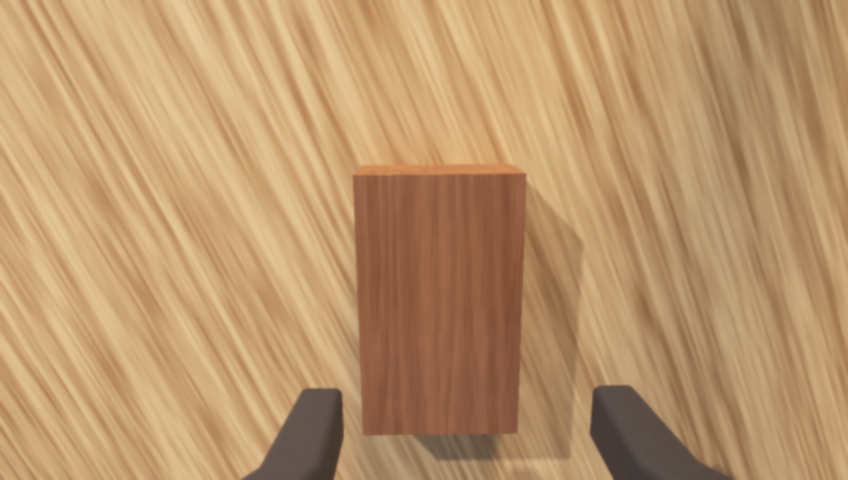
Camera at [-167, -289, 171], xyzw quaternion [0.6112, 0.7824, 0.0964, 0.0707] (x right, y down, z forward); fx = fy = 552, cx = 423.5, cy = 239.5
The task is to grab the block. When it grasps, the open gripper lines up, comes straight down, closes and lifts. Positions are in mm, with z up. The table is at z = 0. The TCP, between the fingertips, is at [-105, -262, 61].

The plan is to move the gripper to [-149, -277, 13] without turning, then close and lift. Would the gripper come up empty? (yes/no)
no

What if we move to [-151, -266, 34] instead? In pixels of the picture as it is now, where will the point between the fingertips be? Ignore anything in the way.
[493, 192]

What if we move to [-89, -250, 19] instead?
[480, 392]

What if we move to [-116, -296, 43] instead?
[341, 305]

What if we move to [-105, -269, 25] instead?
[435, 340]

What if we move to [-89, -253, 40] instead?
[477, 430]
